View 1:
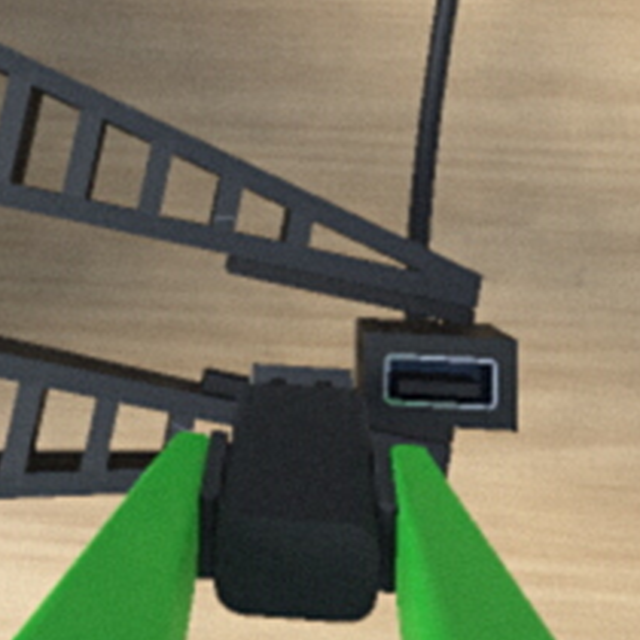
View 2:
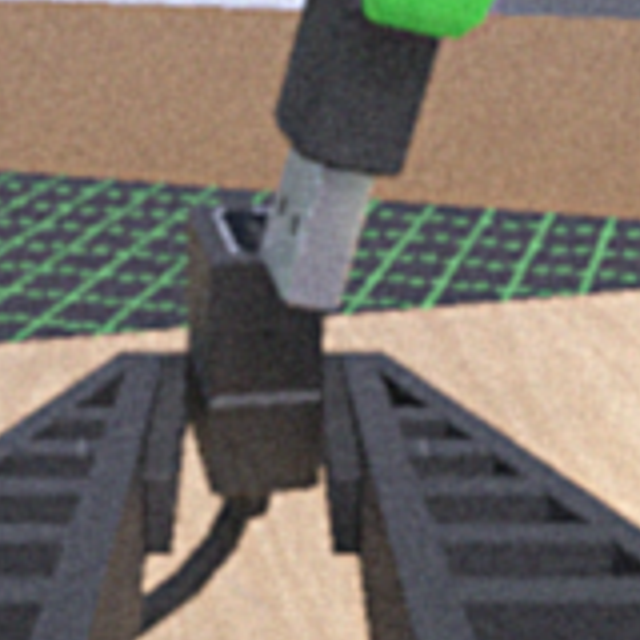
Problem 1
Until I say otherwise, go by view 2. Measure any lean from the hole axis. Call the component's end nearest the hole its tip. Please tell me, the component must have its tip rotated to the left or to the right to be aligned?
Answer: To the right.
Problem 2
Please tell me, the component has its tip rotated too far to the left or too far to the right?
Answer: Too far to the left.
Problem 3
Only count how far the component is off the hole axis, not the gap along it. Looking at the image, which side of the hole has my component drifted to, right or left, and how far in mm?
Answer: Right, 4 mm
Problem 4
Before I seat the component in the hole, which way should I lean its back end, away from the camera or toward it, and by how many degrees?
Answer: Toward the camera, by 2 degrees.
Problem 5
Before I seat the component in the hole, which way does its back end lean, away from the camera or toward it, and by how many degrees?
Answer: Away from the camera, by 2 degrees.
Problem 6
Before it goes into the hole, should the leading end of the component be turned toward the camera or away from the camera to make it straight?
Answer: away
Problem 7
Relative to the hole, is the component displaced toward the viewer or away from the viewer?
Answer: Toward the viewer
